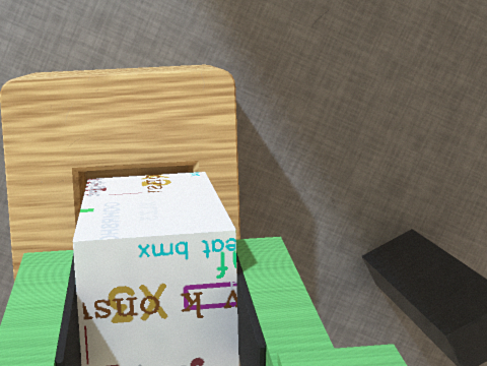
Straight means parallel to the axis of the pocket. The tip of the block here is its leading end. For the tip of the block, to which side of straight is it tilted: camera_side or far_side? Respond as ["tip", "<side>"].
["tip", "camera_side"]
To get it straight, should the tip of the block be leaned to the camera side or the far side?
Lean it 2° to the far side.
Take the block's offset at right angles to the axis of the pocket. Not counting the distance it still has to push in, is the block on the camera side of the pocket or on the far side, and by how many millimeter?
On the camera side, 3.3 mm.
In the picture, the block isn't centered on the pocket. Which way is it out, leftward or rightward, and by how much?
Rightward, 3.7 mm
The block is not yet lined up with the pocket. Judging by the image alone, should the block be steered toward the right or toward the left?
Toward the left
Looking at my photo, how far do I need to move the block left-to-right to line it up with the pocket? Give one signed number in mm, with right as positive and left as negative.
-3.7 mm
